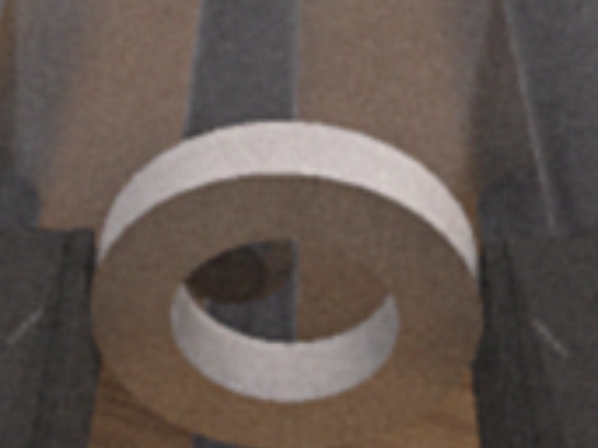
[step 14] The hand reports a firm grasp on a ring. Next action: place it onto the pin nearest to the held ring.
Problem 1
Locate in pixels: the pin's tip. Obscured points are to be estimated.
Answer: (228, 274)

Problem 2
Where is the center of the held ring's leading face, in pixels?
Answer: (286, 268)

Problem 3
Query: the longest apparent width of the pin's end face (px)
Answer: 79 px

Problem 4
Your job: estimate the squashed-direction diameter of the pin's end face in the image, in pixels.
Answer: 59 px

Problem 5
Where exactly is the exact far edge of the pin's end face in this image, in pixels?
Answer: (227, 303)

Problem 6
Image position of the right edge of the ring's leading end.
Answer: (474, 280)

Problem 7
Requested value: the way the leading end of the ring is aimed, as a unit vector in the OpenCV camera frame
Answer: [0.07, -0.64, 0.77]

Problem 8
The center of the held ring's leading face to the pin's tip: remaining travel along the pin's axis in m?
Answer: 0.0067 m

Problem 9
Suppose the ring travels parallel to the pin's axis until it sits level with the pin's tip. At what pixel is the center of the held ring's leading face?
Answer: (288, 197)

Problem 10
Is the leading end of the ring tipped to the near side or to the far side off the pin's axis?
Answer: Near side

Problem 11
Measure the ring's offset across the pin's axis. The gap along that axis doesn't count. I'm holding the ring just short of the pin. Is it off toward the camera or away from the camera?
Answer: It's off toward the camera.

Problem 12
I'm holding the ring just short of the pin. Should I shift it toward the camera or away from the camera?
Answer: I should shift it away from the camera.
